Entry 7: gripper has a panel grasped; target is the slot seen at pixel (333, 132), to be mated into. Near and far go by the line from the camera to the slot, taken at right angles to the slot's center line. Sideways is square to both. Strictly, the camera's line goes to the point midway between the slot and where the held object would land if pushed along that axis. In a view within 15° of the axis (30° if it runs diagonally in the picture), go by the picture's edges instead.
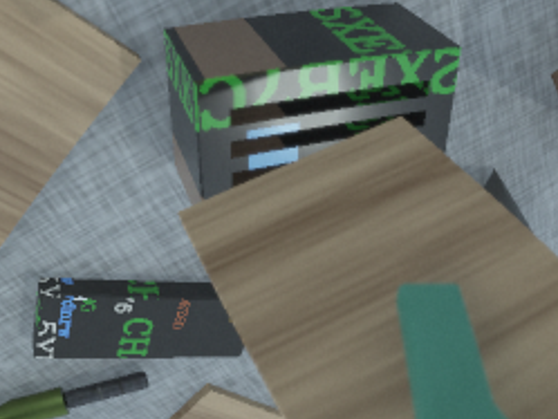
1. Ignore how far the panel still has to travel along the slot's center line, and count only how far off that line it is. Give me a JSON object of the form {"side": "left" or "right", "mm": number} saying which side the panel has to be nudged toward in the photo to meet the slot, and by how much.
{"side": "right", "mm": 11.3}
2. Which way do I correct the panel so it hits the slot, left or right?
right
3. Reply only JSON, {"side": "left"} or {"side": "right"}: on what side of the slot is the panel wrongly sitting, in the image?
{"side": "left"}
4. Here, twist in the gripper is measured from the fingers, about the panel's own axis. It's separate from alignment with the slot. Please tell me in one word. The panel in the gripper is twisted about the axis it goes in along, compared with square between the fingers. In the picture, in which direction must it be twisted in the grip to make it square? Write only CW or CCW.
CW
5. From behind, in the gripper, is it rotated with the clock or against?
against
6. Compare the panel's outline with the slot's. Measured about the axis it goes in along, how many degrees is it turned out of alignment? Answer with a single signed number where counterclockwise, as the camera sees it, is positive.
+13 degrees
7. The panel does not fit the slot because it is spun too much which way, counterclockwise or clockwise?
counterclockwise
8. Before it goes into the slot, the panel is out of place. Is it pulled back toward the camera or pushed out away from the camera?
Pulled back
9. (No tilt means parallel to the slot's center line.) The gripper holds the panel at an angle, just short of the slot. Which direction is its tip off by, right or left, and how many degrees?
Left, 3 degrees
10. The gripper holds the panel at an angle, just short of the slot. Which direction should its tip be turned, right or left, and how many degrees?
Right, 3 degrees
